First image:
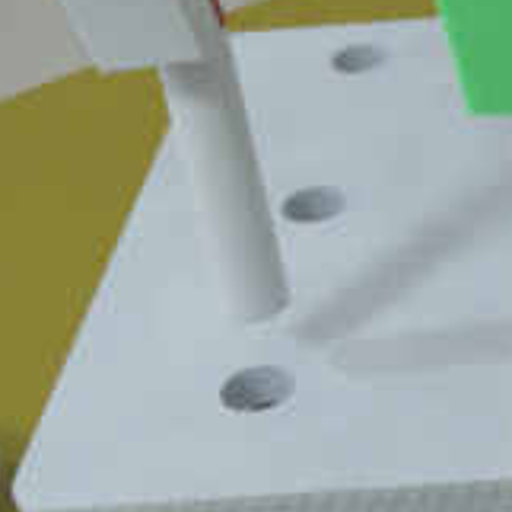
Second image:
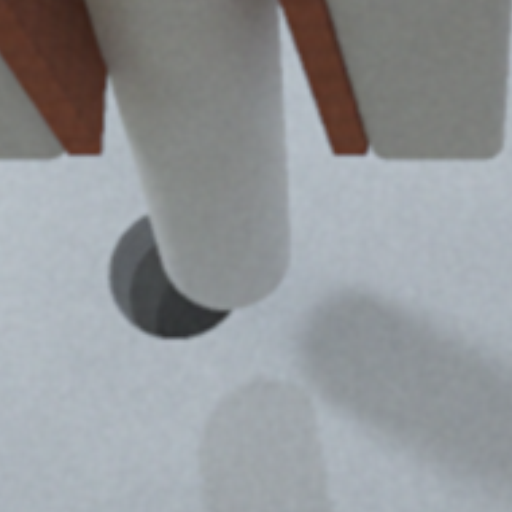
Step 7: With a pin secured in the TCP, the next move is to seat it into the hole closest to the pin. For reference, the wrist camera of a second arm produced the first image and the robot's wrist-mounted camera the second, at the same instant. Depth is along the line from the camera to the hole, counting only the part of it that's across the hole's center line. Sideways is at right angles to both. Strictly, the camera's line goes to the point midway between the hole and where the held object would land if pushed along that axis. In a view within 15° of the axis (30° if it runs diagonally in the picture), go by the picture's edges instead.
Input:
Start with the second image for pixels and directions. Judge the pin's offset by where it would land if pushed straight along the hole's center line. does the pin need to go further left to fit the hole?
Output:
yes
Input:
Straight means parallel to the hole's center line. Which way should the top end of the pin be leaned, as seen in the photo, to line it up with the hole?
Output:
Left
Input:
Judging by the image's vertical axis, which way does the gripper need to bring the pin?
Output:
Up
